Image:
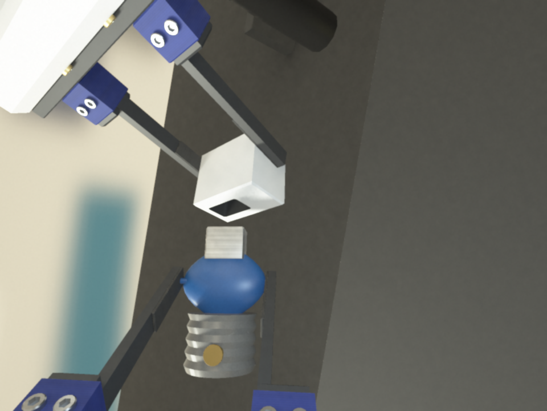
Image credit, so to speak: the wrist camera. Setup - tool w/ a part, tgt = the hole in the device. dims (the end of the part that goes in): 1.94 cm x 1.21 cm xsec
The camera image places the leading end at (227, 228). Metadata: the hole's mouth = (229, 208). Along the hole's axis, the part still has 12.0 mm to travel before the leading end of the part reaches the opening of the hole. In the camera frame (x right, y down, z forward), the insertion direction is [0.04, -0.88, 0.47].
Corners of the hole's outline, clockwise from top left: (207, 208), (234, 198), (252, 208), (224, 217)
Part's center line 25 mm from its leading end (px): (224, 277)
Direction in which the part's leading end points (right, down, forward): [0.01, -0.96, 0.28]
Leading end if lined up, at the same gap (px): (227, 228)
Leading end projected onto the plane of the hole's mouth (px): (229, 208)
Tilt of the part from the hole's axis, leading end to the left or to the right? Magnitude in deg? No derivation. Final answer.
3° left
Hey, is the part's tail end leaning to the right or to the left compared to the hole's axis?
Right
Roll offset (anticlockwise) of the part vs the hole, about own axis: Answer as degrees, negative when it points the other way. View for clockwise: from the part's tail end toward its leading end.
-35
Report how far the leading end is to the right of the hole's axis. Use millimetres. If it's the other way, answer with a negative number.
0.1
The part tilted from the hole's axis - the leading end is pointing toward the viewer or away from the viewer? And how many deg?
11° toward
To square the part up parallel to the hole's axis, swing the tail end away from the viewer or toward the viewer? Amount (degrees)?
11° toward
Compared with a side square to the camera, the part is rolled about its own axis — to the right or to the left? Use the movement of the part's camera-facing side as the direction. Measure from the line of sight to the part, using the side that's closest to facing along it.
Left
